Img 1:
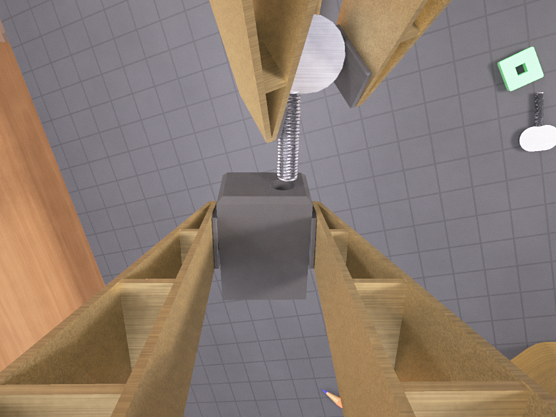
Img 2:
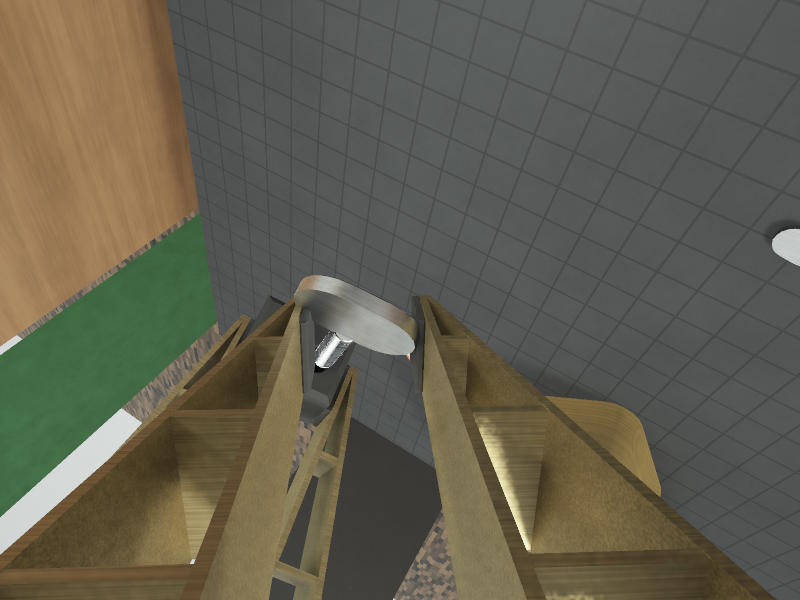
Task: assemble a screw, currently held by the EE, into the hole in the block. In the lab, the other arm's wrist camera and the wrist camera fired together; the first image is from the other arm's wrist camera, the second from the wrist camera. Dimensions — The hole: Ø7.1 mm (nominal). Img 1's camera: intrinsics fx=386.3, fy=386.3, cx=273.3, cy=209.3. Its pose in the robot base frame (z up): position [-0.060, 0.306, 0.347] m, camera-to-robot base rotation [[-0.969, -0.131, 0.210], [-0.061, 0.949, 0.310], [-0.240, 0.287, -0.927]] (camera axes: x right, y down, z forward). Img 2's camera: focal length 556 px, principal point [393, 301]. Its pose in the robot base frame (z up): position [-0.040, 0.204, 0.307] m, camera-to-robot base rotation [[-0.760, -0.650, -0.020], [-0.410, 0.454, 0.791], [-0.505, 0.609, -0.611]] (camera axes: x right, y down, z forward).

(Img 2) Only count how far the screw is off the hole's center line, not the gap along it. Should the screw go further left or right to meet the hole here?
left
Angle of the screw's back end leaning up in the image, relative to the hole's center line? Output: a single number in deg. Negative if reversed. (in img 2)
0
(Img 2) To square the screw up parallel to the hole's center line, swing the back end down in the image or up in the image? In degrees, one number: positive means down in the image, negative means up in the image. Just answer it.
0
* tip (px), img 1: [287, 177]
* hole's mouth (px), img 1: [282, 184]
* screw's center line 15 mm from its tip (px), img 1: [289, 128]
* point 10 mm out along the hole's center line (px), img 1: [283, 153]
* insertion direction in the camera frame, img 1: [-0.01, 0.88, 0.48]
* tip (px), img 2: [324, 357]
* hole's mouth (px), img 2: [317, 359]
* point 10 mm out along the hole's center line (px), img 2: [324, 349]
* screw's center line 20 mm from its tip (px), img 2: [341, 336]
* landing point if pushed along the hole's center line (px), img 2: [322, 359]
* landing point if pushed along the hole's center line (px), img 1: [287, 183]
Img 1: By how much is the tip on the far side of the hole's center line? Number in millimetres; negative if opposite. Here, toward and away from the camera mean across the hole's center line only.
0.7
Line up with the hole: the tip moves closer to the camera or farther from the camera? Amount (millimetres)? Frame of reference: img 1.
0.7 mm closer
